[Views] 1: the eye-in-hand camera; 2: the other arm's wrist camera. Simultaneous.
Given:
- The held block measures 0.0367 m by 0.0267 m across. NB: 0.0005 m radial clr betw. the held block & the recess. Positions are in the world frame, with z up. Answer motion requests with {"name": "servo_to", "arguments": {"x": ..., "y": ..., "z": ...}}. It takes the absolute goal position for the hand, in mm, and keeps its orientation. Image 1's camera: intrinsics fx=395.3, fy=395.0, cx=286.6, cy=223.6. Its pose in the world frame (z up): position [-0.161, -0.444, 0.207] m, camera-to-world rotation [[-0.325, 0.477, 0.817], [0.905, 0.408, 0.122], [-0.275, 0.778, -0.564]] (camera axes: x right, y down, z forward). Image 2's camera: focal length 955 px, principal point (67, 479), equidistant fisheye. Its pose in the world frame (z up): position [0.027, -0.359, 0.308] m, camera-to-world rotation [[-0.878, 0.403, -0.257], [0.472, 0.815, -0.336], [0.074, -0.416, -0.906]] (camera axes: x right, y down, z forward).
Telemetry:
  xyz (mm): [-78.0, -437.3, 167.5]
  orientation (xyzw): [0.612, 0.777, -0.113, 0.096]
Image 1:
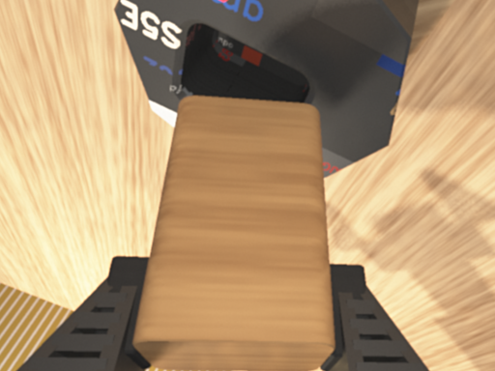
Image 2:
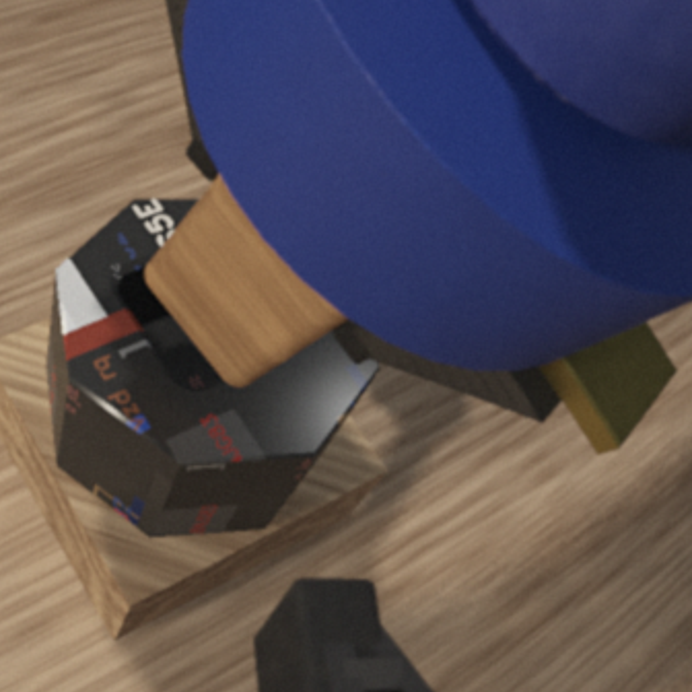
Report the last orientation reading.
[0.612, 0.777, -0.113, 0.096]
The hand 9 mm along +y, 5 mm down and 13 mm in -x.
{"name": "servo_to", "arguments": {"x": -91.0, "y": -428.3, "z": 162.5}}
